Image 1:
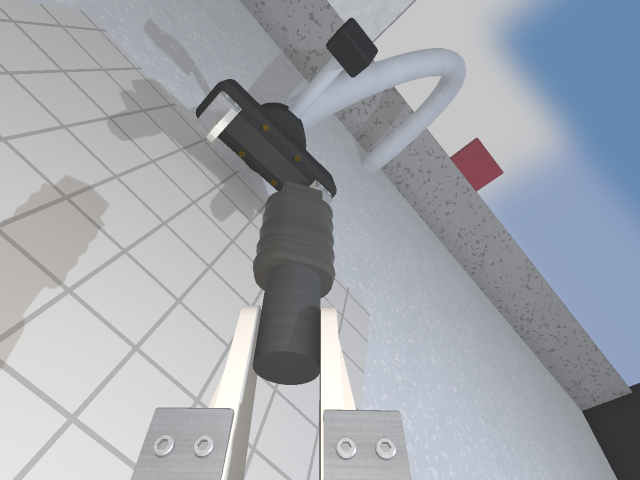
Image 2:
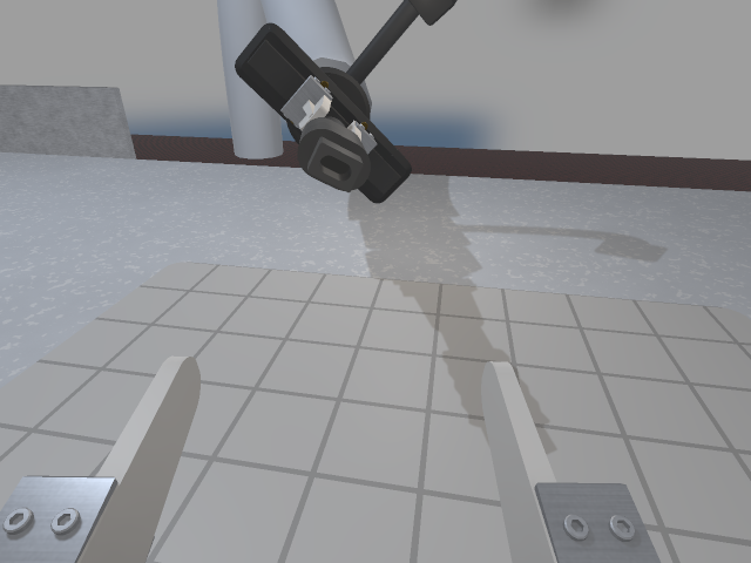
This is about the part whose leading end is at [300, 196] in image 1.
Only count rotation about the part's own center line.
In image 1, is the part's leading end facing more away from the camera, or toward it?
away

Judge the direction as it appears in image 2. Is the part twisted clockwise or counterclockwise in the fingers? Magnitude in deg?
counterclockwise, 17°

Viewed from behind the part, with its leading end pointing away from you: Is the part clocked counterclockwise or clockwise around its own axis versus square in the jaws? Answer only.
clockwise

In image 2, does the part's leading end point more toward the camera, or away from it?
toward
